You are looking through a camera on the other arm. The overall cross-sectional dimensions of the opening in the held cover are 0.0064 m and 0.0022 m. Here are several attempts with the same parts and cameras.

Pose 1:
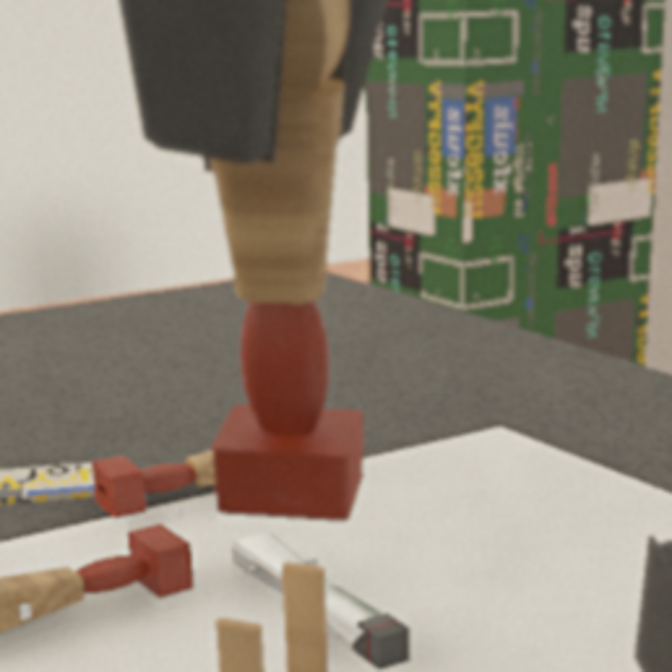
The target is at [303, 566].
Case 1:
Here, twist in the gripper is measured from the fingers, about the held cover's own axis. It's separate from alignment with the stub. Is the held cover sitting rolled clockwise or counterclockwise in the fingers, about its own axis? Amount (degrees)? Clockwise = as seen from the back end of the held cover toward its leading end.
counterclockwise, 14.2 degrees

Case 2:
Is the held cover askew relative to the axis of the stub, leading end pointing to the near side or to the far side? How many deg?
far side, 8.7 degrees

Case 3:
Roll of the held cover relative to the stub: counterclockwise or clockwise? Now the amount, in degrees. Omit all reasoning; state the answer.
counterclockwise, 14.0 degrees

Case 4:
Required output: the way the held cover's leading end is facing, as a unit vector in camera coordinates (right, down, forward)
[0.04, 0.87, 0.49]

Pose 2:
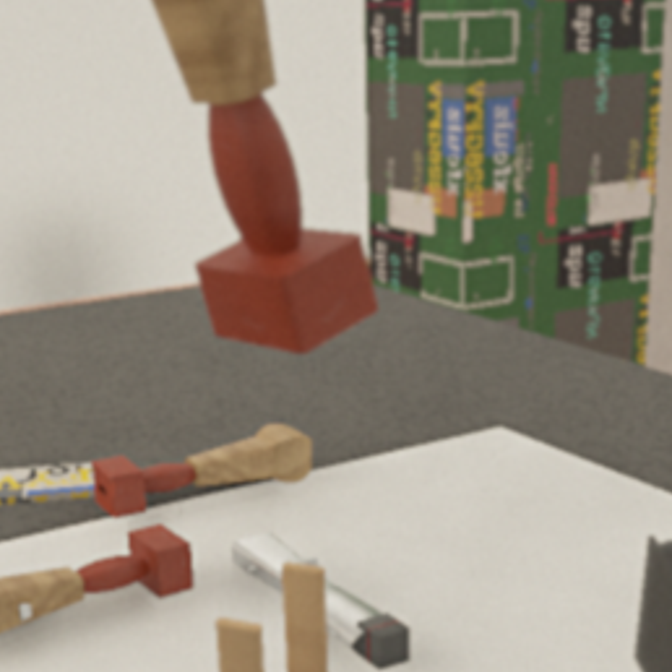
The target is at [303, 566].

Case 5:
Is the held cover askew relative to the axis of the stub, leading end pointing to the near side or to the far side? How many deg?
far side, 7.8 degrees

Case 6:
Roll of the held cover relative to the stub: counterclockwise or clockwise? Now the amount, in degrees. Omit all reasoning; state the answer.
clockwise, 23.7 degrees

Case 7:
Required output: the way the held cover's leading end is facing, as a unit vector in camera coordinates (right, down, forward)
[0.25, 0.85, 0.46]

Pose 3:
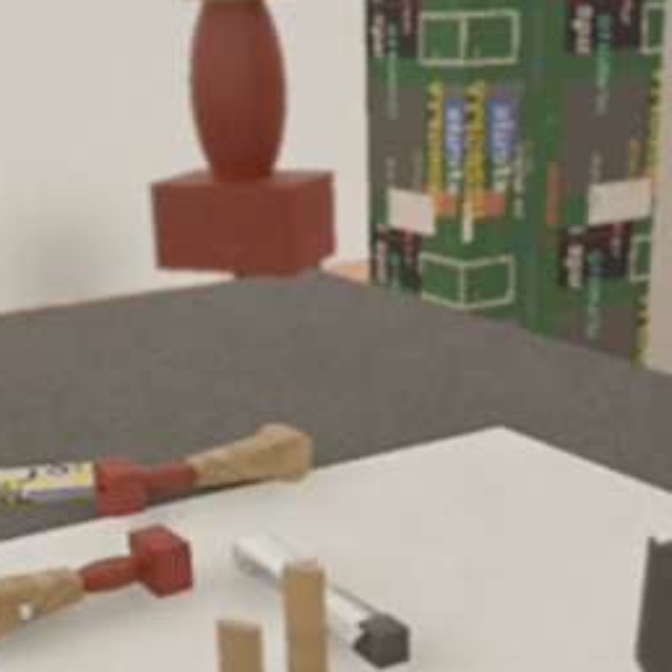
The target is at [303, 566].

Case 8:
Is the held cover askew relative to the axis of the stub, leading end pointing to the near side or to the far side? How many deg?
far side, 0.5 degrees

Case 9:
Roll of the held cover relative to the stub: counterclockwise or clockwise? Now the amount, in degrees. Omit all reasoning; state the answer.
counterclockwise, 1.8 degrees

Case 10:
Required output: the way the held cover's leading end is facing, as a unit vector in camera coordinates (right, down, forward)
[0.04, 0.93, 0.36]

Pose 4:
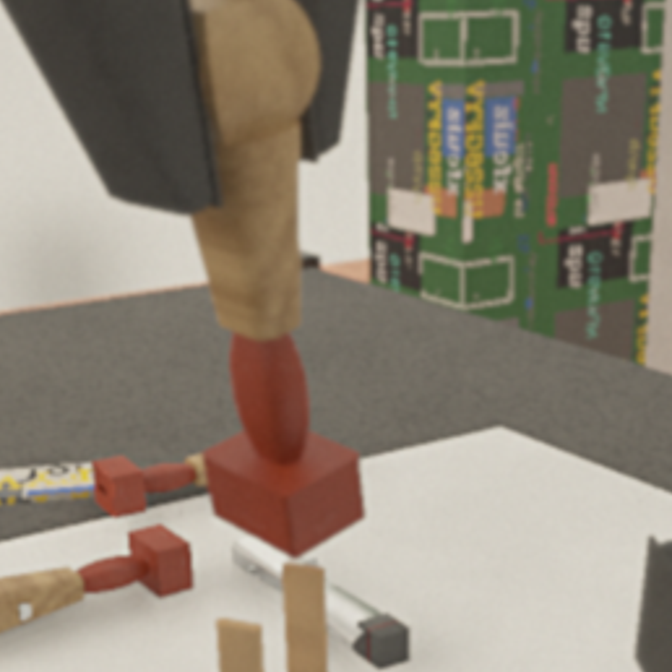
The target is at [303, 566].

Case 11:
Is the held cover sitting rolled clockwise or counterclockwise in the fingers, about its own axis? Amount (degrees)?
clockwise, 5.6 degrees

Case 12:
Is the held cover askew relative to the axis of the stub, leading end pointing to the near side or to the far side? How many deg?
far side, 10.9 degrees

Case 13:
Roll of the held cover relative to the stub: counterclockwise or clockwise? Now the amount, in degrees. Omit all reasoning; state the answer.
clockwise, 23.8 degrees

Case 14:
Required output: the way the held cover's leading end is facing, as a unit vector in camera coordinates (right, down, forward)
[0.12, 0.85, 0.52]

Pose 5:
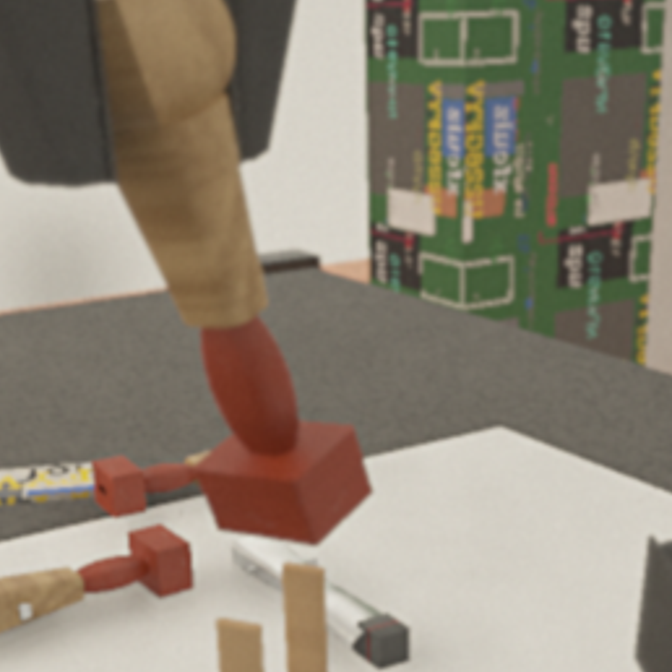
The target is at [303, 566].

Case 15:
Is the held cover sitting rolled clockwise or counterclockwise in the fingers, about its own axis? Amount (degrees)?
counterclockwise, 8.4 degrees

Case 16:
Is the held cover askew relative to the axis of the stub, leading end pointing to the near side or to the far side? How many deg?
far side, 8.2 degrees

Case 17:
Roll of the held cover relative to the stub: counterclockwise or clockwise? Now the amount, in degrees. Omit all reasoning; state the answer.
clockwise, 13.7 degrees

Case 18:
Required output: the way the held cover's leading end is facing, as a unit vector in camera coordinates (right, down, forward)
[0.29, 0.84, 0.46]

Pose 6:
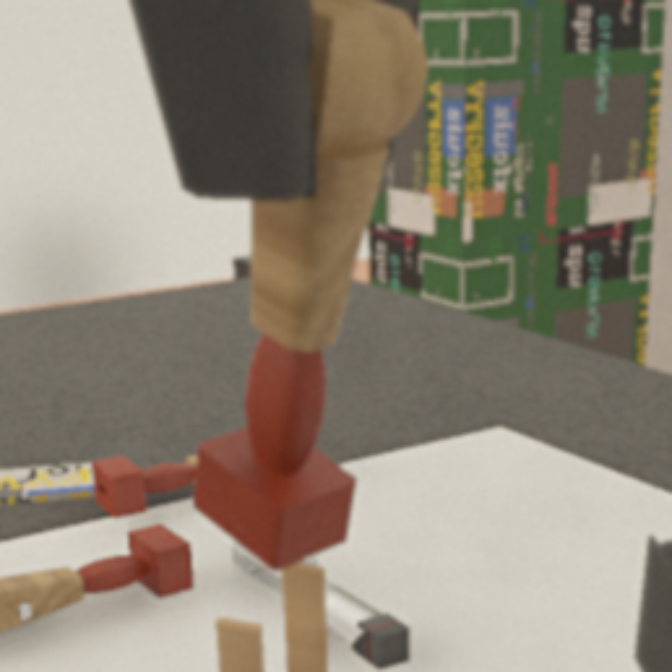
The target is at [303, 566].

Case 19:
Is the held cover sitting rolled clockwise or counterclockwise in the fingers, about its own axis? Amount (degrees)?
clockwise, 21.8 degrees

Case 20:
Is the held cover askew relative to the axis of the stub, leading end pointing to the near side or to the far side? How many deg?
far side, 12.7 degrees

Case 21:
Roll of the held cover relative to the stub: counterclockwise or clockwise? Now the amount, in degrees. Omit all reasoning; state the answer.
clockwise, 22.7 degrees

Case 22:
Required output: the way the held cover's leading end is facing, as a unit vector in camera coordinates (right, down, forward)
[-0.11, 0.84, 0.54]

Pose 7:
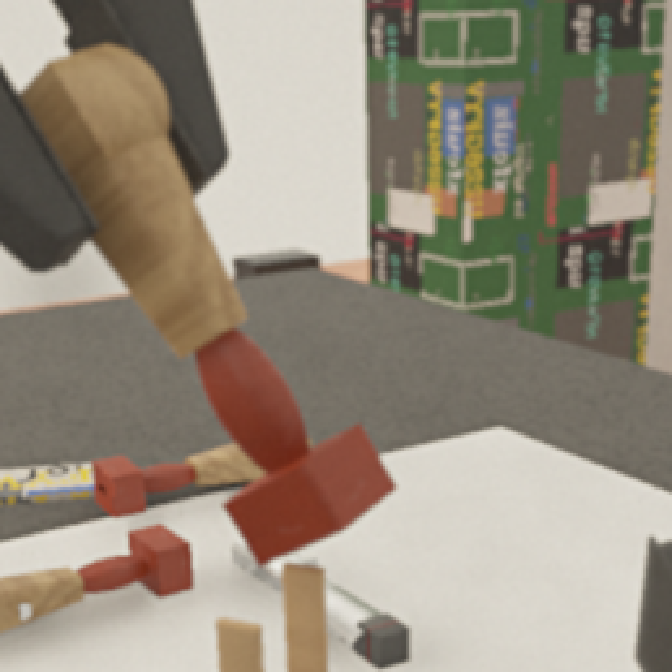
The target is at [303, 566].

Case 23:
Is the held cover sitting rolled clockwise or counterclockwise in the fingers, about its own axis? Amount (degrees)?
counterclockwise, 15.7 degrees

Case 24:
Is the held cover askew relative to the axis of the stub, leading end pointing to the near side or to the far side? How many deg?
near side, 14.2 degrees

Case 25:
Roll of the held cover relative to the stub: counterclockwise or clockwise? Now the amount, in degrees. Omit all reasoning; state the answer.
clockwise, 13.3 degrees

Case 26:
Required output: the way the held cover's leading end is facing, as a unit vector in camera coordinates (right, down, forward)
[0.51, 0.85, 0.09]

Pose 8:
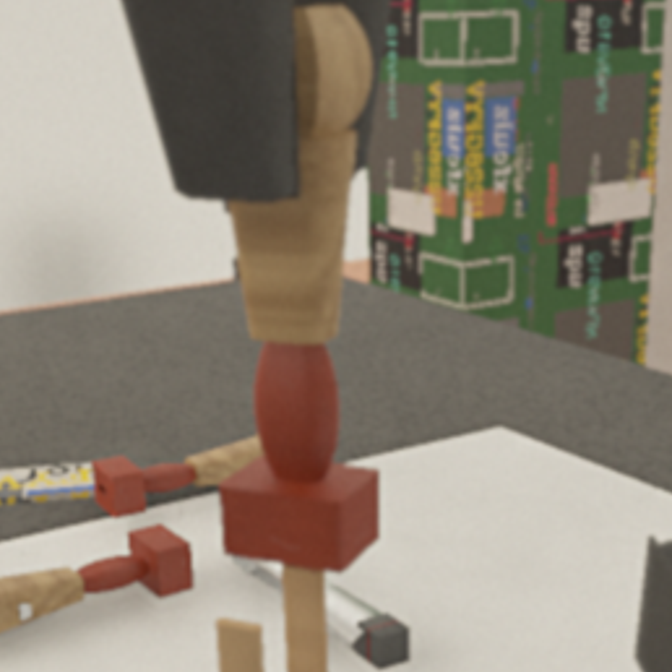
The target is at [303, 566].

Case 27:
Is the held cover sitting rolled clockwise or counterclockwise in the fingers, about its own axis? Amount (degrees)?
0.0 degrees

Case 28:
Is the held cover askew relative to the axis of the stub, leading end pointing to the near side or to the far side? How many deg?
0.0 degrees

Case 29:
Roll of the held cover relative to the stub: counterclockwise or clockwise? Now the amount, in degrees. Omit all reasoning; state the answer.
0.0 degrees

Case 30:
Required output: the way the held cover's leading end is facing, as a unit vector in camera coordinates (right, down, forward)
[0.04, 0.94, 0.35]
